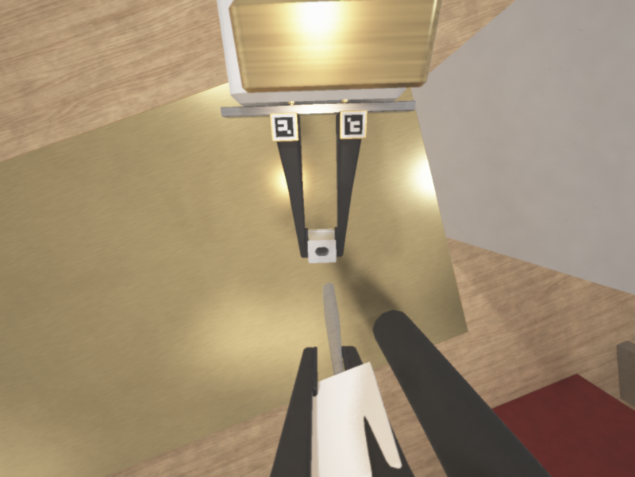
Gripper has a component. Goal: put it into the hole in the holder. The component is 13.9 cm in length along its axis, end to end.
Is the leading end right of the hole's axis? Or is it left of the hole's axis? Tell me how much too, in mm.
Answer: 1.9 mm right
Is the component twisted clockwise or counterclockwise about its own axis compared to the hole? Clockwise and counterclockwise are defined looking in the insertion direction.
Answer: counterclockwise
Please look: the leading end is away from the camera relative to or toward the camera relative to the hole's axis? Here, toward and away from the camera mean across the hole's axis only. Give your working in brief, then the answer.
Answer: Leading end at (328, 285), hole at (322, 251)
Gap along the axis ≈ 0.2 mm
Pushed straight in, it lands at (328, 285)
Its miss has a component of 34.0 px away from the camera
Scale that way ≈ 1.14 px/mm
Offset = 34.0 / 1.14 = 29.8 mm
=> away
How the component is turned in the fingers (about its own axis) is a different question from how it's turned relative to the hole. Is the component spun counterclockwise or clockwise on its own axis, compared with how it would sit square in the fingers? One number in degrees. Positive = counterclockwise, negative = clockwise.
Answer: +23
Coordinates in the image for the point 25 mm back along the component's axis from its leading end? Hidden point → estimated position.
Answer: (329, 298)
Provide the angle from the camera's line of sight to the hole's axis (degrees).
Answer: 16
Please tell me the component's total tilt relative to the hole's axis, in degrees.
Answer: 0
